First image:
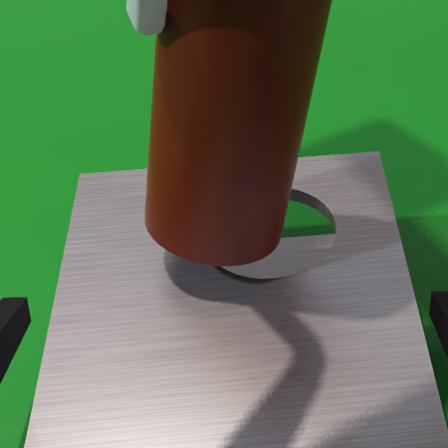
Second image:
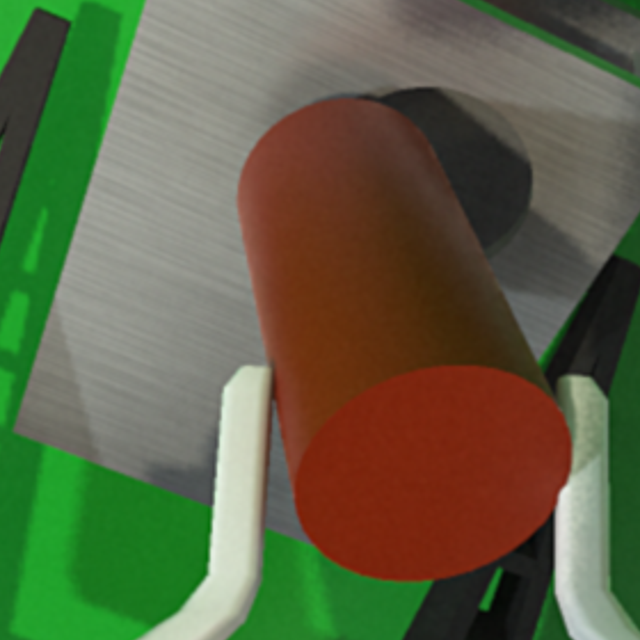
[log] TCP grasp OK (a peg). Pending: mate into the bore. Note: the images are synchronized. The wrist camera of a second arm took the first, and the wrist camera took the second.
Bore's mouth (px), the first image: (269,230)
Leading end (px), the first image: (214,223)
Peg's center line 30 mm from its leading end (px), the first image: (238,49)
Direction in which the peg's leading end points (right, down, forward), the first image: [-0.23, 0.75, 0.63]
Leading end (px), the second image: (340,197)
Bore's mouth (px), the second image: (428,186)
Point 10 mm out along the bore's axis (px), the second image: (422,231)
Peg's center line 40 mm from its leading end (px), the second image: (415,423)
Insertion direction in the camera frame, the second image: [0.11, -0.65, 0.75]
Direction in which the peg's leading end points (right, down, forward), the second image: [-0.17, -0.64, 0.75]
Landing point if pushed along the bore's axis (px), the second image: (345,175)
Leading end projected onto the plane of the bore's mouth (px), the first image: (218,245)
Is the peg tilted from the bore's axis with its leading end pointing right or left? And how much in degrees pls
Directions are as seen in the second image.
Left, 16°
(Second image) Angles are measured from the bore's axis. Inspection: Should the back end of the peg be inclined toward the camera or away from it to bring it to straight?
The back end should be inclined 3° away from the camera.
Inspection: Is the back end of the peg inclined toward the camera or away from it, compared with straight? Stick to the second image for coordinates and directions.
The back end is inclined 3° toward the camera.
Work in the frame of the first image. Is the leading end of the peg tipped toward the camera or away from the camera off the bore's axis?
Toward
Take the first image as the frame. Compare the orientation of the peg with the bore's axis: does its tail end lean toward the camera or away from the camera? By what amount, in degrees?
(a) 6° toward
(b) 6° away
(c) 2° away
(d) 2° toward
b
